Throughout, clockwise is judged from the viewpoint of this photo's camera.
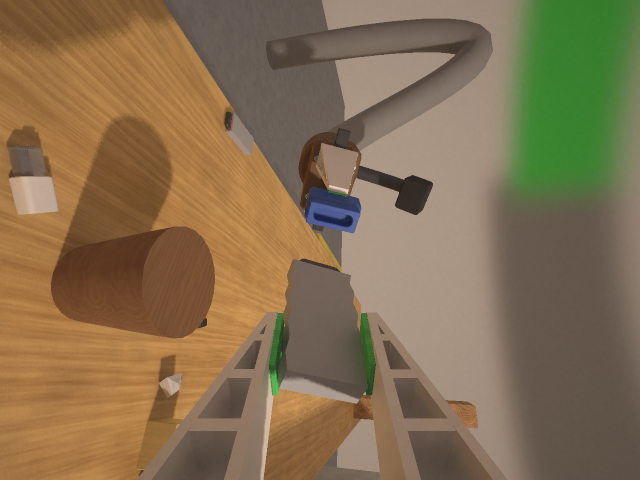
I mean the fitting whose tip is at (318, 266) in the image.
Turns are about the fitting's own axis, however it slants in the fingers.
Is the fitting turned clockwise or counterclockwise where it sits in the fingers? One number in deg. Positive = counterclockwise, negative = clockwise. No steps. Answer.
-20
